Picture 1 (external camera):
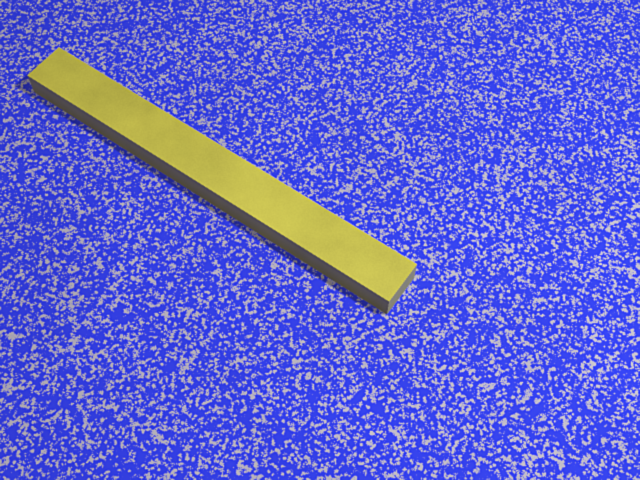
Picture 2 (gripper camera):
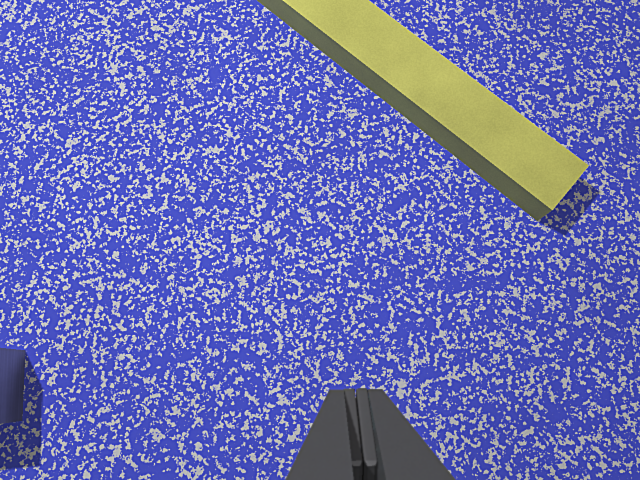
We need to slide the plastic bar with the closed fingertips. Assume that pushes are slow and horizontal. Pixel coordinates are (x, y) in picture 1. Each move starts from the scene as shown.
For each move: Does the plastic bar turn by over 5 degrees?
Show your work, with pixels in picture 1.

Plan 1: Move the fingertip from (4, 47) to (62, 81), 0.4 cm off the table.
Center of mass: (212, 172)
Looking along the push, its line passes 0.4 cm left of the center of mass.
That leaves almost no lever to turn it.
Answer: No.

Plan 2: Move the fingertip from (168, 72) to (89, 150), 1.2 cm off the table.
Center of mass: (212, 172)
Looking along the push, its line passes 6.8 cm right of the center of mass.
Pushing on the right turns it counterclockwise.
Answer: Yes.

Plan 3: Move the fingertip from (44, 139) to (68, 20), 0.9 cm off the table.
Center of mass: (212, 172)
Looking along the push, its line passes 10.4 cm left of the center of mass.
Pushing on the left turns it clockwise.
Answer: Yes.

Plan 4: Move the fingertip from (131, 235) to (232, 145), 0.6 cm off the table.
Center of mass: (212, 172)
Looking along the push, its line passes 0.6 cm left of the center of mass.
Pushing on the left turns it clockwise.
Answer: Yes.

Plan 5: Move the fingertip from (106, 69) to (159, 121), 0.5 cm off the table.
Center of mass: (212, 172)
Looking along the push, its line passes 0.1 cm left of the center of mass.
That leaves almost no lever to turn it.
Answer: No.

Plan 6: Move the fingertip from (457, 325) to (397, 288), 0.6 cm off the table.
Center of mass: (212, 172)
The line of the push goes through the center of mass.
That leaves almost no lever to turn it.
Answer: No.

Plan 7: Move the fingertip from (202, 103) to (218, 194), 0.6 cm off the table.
Center of mass: (212, 172)
Looking along the push, its line passes 0.1 cm left of the center of mass.
That leaves almost no lever to turn it.
Answer: No.

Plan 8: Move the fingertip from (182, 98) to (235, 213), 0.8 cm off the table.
Center of mass: (212, 172)
Looking along the push, its line passes 0.2 cm left of the center of mass.
That leaves almost no lever to turn it.
Answer: No.
